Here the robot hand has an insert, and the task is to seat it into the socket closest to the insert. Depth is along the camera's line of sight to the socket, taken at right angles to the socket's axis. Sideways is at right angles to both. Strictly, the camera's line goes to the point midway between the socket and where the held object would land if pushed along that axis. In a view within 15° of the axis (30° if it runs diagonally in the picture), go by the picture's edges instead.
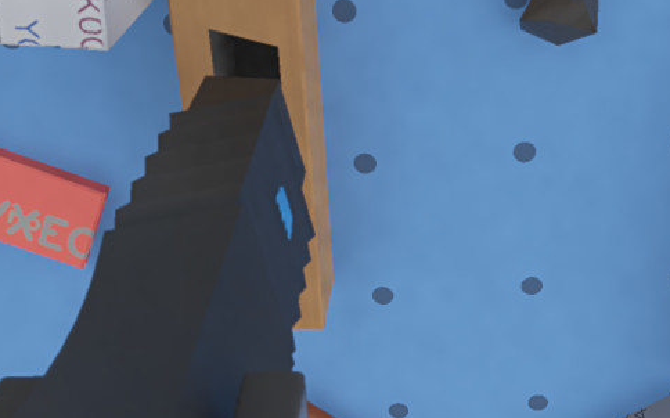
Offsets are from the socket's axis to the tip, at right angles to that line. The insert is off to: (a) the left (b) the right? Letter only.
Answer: b
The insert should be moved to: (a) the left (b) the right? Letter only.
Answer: a
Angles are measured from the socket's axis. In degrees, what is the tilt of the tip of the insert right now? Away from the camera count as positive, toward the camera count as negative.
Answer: +2°
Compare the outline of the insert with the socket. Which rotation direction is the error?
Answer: Counterclockwise
